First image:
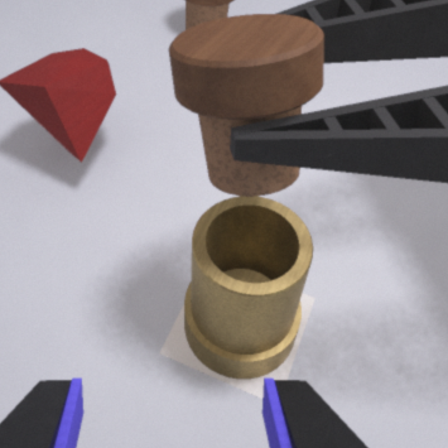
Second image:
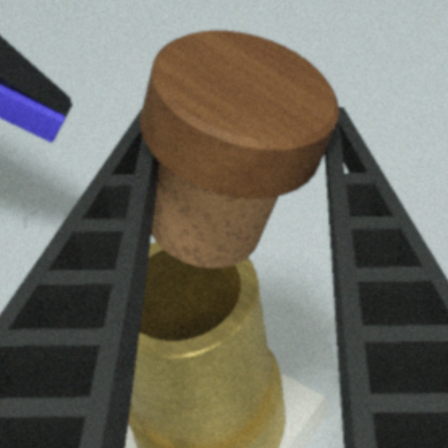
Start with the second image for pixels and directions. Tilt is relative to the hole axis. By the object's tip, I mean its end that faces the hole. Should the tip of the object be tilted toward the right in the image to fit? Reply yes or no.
yes
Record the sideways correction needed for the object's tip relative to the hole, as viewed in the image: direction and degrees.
Right, 20°
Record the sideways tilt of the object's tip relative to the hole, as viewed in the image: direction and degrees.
Left, 20°
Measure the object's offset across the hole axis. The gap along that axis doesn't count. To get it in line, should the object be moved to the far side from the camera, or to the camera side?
To the far side from the camera, 2 mm.
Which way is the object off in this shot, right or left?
It's off to the right.
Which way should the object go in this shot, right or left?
It should go left.
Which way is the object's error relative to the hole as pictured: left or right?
Right
